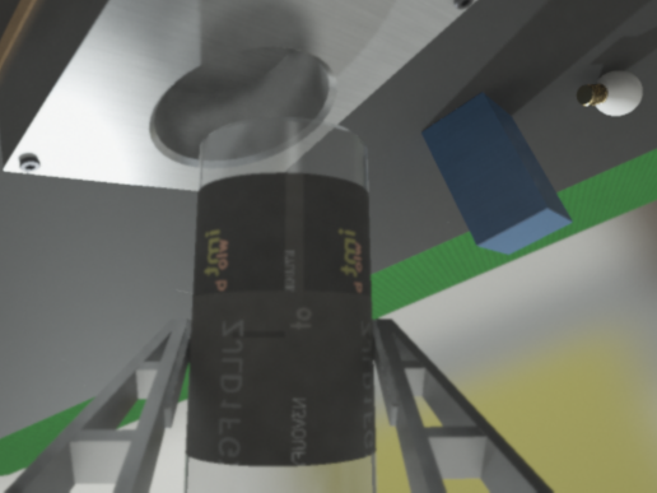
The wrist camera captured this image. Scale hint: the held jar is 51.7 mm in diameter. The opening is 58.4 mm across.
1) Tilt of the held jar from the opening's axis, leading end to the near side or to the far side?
Near side

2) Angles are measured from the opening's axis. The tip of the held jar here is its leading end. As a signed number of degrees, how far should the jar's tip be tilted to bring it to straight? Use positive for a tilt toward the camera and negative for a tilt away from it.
-10°

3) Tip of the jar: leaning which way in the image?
Right

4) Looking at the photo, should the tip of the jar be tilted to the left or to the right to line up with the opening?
To the left.

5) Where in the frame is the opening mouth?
[246, 115]

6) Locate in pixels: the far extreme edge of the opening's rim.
[262, 156]

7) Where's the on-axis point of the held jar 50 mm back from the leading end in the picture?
[282, 308]

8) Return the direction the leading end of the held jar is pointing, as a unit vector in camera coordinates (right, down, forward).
[0.00, -0.96, 0.26]

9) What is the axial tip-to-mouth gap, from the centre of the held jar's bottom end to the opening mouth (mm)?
15.6 mm

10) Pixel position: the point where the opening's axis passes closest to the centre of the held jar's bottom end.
[260, 154]

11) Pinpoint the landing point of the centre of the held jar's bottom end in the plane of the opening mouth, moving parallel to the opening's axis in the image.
[269, 106]

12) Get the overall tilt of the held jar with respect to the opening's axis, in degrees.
22°
